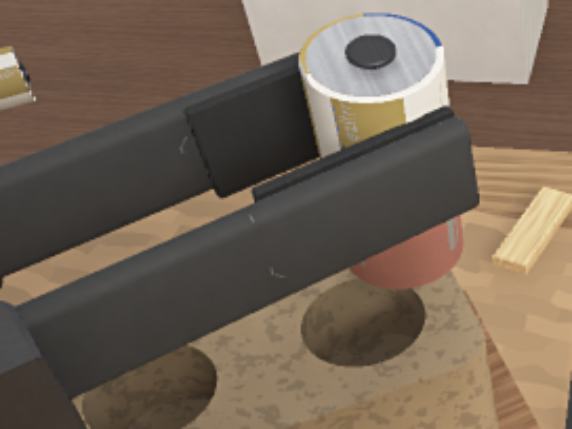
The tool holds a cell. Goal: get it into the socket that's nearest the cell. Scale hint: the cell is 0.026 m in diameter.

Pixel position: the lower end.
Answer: (403, 245)

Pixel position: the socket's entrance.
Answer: (363, 320)

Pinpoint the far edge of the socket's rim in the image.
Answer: (354, 279)

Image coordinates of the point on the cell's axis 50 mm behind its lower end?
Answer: (371, 54)

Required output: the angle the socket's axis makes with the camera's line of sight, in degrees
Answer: 45°

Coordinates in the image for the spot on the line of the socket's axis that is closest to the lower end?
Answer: (350, 271)

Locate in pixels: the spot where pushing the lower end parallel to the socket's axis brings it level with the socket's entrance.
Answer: (414, 294)

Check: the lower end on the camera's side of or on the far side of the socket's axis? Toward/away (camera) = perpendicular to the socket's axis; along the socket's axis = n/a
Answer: Far side

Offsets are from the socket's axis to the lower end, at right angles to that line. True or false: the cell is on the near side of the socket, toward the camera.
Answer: False

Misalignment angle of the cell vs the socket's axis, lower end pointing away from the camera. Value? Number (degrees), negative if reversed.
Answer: +4

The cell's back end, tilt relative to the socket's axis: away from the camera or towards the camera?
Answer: Towards

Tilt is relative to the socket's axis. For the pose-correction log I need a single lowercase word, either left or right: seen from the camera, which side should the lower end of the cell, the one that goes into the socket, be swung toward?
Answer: right

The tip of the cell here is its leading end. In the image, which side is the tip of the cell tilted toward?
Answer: Left
